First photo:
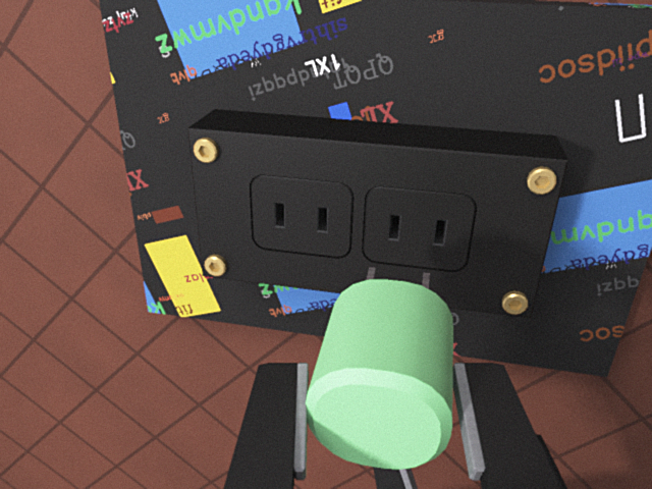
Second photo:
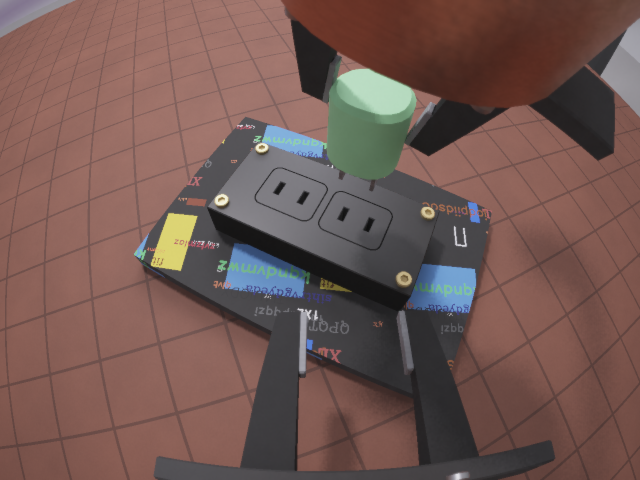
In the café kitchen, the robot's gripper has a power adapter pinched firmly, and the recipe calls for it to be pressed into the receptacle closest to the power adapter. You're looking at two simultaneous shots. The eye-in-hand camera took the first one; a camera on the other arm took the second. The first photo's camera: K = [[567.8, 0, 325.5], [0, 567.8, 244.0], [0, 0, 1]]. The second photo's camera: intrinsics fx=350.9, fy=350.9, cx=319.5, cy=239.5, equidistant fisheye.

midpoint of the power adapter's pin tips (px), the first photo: (398, 280)
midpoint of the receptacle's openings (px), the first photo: (417, 230)
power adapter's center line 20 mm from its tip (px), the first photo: (390, 334)
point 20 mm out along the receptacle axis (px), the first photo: (412, 266)
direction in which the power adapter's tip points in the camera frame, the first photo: [0.19, -0.51, 0.84]
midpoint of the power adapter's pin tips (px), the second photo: (358, 179)
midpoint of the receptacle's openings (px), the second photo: (356, 219)
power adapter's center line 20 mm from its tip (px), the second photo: (364, 146)
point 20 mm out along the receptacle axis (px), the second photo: (362, 192)
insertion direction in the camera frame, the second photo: [-0.04, 0.49, 0.87]
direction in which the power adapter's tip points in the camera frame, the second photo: [-0.02, 0.45, 0.89]
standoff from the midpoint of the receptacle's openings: 27 mm
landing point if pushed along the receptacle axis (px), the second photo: (350, 217)
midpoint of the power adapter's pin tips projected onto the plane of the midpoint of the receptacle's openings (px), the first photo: (407, 229)
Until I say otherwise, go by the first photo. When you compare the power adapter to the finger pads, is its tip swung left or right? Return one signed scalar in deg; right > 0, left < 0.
11
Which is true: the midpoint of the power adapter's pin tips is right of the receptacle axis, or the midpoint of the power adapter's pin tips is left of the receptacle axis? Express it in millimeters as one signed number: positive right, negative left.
-3
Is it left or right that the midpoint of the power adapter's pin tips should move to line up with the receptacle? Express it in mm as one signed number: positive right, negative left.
3
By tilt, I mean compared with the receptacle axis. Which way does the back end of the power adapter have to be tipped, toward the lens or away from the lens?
Toward the lens
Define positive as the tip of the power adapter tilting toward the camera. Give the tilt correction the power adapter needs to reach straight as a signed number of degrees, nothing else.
-3
